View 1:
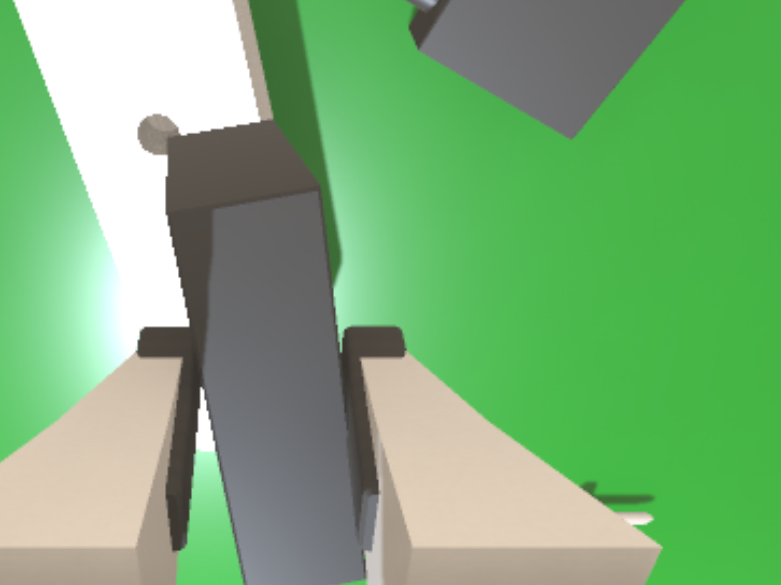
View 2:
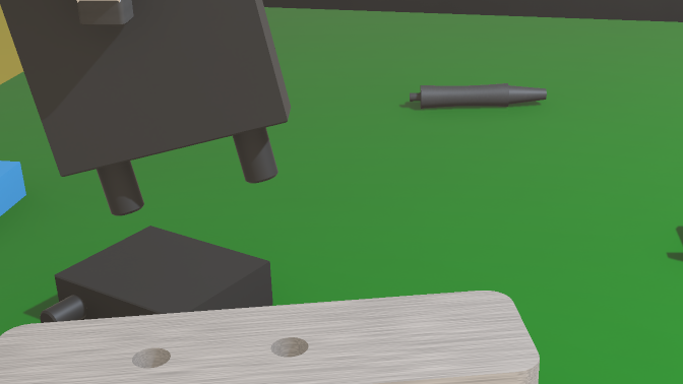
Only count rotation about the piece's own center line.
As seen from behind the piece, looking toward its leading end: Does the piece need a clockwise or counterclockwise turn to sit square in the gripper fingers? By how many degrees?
Clockwise, 9°
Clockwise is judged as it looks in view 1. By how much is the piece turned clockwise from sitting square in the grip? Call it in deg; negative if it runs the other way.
-9
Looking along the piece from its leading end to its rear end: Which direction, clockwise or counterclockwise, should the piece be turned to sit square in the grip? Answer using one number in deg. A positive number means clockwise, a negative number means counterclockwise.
-9
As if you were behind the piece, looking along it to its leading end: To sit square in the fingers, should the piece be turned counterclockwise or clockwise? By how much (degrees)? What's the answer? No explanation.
Clockwise, 9°
